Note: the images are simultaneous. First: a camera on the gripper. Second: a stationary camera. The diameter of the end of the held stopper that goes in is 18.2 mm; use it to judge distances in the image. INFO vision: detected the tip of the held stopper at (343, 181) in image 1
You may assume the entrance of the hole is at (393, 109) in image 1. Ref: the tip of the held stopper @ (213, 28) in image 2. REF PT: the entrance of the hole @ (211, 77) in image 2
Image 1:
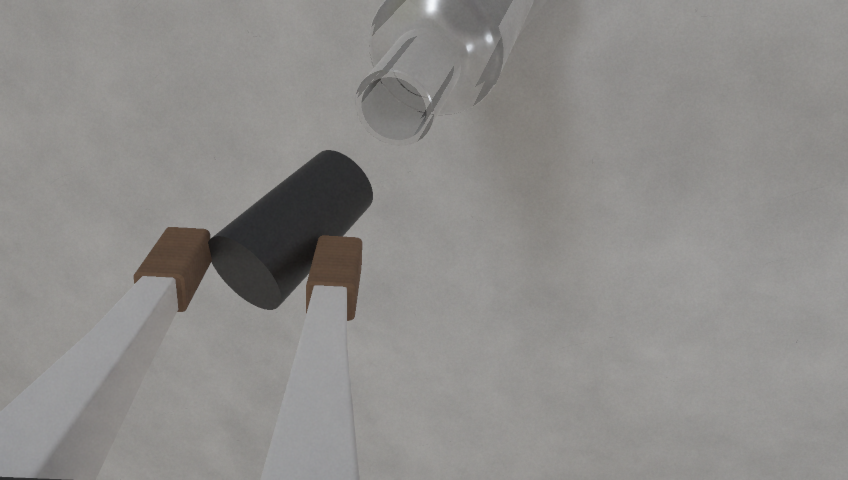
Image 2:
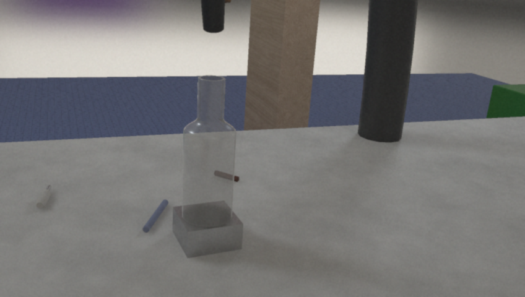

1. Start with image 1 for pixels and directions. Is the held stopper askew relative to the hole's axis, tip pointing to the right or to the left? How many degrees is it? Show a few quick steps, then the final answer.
Tip at (343, 181)
30 mm back along its center line: (255, 262)
If it were straight, that would be at (290, 255)
The difference has a component of 41.9 px to the left
At about 4.65 px/mm, that's 41.9 / 4.65 = 9.0 mm
Its back end leans asin(9.0 / 30) = 17° that way, so its tip points to the right
Answer: 17 degrees right

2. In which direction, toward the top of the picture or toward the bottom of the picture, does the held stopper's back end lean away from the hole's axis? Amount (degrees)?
9 degrees down
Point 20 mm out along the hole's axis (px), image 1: (370, 141)
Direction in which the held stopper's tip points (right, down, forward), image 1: [0.53, -0.61, 0.59]
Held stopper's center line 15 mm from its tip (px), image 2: (213, 10)
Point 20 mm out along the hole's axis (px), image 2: (212, 53)
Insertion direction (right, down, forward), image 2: [-0.07, 0.94, 0.33]
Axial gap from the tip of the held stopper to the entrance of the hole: 40.3 mm
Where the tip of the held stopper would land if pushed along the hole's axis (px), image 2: (211, 77)
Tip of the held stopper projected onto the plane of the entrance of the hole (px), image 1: (393, 109)

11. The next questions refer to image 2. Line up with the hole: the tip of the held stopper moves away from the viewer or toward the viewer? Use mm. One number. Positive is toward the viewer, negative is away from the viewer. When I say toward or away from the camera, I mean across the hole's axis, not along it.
0.1

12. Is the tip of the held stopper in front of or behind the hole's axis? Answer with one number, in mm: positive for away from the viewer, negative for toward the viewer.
0.1

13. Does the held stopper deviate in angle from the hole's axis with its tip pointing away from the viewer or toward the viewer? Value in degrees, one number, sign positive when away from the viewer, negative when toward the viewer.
20
